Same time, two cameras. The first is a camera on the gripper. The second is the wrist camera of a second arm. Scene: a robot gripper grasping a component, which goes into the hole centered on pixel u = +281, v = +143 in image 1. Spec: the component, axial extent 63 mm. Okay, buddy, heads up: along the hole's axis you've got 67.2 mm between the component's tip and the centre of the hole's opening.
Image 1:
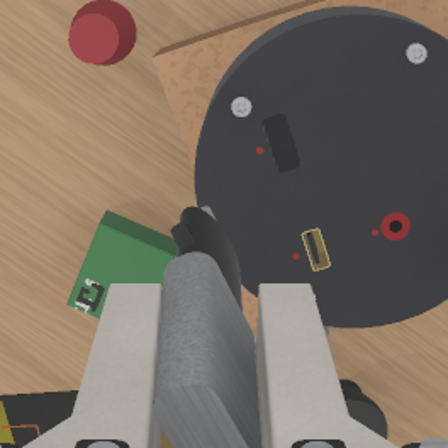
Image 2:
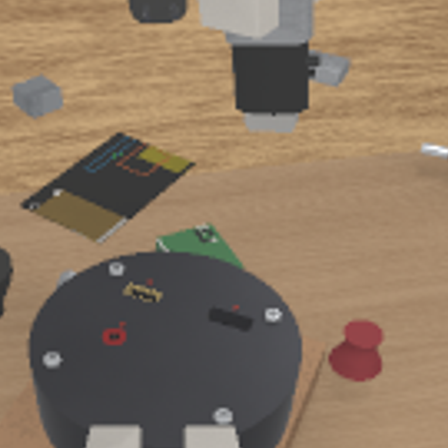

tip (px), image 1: (210, 236)
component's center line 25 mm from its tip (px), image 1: (210, 302)
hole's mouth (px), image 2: (229, 319)
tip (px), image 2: (272, 127)
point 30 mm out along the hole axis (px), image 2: (236, 253)
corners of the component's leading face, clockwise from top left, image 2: (252, 122), (295, 123), (292, 132), (248, 130)
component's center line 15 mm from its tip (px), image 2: (270, 78)
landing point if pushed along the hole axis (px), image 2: (250, 293)
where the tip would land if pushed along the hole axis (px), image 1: (224, 153)
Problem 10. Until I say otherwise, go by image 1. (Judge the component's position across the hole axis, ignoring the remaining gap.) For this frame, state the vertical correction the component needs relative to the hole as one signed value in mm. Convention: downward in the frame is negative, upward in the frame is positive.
+3.2 mm
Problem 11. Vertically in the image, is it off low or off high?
Low
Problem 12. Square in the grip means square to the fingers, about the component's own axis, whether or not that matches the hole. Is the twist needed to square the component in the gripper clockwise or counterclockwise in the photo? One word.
clockwise
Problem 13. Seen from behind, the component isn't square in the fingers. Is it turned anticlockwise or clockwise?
anticlockwise
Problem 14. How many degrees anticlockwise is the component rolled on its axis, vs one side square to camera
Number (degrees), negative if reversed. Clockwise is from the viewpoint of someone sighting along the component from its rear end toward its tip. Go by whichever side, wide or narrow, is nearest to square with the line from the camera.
24.3
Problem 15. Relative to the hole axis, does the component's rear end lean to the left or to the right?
right
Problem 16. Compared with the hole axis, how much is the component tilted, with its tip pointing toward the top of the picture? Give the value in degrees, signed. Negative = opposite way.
8.2
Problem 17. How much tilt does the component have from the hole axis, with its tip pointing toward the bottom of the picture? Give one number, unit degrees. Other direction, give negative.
-8.2
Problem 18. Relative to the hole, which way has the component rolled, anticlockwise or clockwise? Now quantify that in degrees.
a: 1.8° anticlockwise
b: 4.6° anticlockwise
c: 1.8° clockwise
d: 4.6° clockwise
b
